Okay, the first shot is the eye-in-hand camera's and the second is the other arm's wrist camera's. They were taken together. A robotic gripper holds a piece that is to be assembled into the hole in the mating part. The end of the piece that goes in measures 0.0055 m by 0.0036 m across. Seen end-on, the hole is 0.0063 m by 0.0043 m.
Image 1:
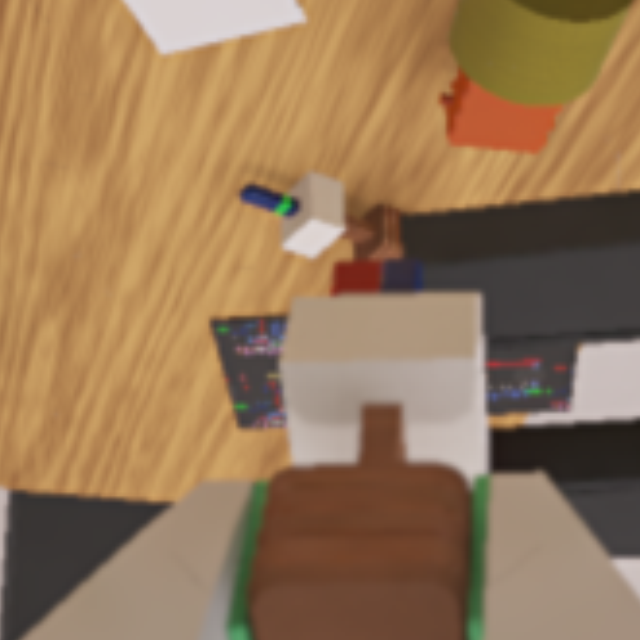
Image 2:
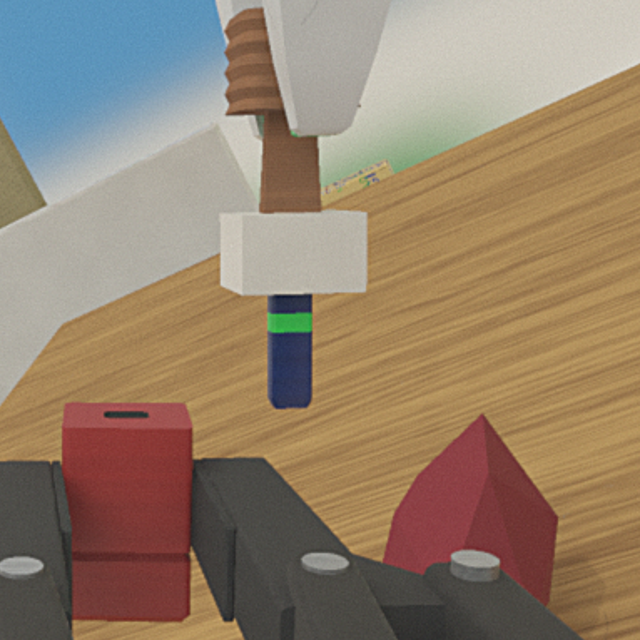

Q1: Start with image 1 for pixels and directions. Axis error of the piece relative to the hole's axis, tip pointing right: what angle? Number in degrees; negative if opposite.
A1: 2
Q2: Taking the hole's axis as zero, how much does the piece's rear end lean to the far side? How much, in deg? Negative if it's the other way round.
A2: 1
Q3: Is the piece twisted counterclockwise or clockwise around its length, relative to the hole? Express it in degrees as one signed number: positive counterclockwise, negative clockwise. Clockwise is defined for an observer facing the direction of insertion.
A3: 5
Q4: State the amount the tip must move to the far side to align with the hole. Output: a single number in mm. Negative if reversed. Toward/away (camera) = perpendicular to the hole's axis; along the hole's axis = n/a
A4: 22
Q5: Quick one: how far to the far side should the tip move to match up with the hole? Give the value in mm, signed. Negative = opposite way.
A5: 22
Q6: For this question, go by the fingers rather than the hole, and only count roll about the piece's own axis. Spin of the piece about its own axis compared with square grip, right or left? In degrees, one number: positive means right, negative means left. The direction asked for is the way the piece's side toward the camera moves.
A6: 0
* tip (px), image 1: (403, 278)
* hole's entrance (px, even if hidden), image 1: (396, 457)
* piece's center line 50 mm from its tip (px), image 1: (364, 636)
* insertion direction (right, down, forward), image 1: [-0.05, -0.57, 0.82]
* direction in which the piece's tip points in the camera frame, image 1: [-0.01, -0.58, 0.81]
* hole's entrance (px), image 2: (126, 414)
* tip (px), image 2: (289, 406)
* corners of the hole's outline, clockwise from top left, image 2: (103, 411), (148, 411), (149, 418), (103, 418)
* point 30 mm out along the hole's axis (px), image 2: (127, 198)
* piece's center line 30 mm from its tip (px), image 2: (290, 186)
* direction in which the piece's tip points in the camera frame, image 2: [0.03, 0.99, 0.13]
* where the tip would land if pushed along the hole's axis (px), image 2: (289, 416)
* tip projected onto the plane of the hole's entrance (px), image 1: (403, 271)
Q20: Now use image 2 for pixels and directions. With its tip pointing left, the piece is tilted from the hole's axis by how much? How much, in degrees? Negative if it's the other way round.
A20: -1
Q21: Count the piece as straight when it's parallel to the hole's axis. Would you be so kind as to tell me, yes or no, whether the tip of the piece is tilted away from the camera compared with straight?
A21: No
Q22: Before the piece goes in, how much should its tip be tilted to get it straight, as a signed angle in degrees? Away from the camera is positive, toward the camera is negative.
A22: +2°
